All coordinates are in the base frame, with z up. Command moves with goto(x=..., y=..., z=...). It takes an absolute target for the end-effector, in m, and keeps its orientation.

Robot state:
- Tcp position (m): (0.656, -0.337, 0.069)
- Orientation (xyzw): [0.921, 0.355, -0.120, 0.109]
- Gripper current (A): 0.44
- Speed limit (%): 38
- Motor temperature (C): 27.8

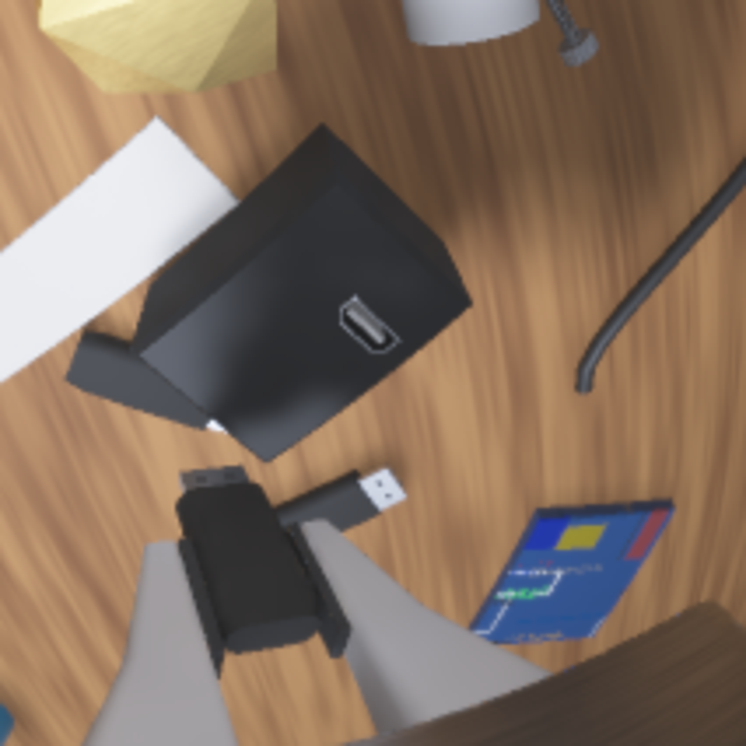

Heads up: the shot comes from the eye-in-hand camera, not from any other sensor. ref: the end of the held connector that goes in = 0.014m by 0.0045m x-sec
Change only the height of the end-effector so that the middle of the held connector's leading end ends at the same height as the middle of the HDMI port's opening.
goto(x=0.656, y=-0.337, z=0.056)
